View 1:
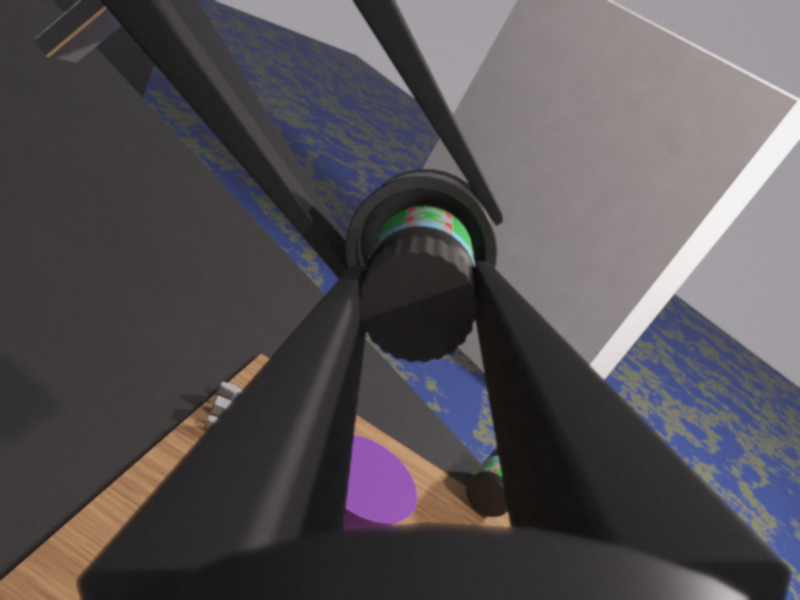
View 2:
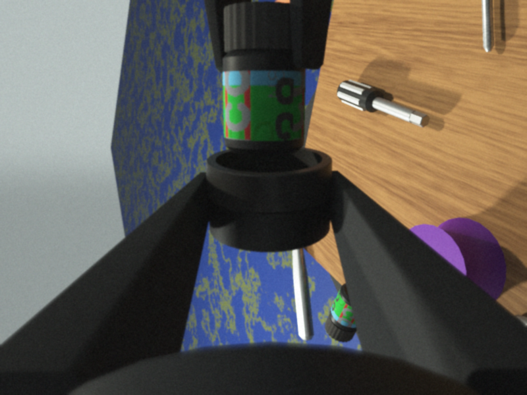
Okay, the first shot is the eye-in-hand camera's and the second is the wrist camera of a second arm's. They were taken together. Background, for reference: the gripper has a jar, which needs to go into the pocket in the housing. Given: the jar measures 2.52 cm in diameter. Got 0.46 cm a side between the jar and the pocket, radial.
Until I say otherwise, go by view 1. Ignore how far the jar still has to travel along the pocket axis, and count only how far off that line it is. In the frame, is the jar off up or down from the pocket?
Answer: up

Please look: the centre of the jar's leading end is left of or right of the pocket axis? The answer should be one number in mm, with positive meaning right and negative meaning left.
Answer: 0.9

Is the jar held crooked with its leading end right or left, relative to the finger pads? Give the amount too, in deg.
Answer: right, 2 degrees

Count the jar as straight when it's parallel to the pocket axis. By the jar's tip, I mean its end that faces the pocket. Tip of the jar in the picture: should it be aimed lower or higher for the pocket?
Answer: lower

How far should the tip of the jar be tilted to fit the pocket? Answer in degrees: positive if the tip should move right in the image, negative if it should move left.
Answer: +2°

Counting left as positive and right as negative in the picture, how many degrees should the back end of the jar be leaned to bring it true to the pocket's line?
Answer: 2°
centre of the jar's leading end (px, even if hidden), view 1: (422, 250)
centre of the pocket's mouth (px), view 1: (420, 253)
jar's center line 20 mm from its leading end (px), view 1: (420, 274)
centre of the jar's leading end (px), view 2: (264, 150)
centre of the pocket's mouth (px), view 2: (268, 158)
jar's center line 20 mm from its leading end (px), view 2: (264, 85)
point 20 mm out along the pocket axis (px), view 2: (268, 94)
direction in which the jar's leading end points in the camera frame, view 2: [0.00, 0.97, 0.24]
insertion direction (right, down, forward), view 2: [0.01, 0.95, 0.32]
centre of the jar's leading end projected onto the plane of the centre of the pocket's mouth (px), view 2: (264, 158)
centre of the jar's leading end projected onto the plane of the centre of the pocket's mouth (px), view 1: (423, 248)

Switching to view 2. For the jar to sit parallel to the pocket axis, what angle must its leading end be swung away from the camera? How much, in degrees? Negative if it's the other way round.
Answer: 5

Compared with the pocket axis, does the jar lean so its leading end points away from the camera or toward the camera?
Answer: toward
